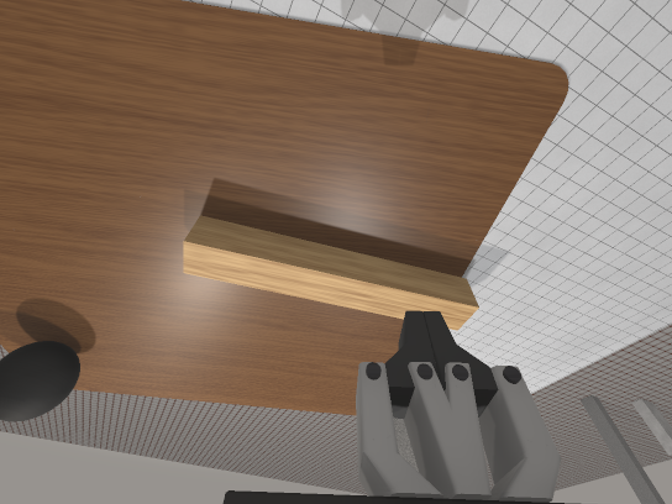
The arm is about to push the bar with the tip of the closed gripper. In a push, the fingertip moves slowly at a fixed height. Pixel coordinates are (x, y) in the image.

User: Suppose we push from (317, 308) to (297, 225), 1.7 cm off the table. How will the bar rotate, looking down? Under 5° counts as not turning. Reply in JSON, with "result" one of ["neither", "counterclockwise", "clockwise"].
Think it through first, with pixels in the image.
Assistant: In the image, it goes mostly up.
The center of mass is at (336, 276).
The push's line passes left of the center of mass.
Pushing up, left of the center of mass, turns it clockwise.
Answer: {"result": "clockwise"}
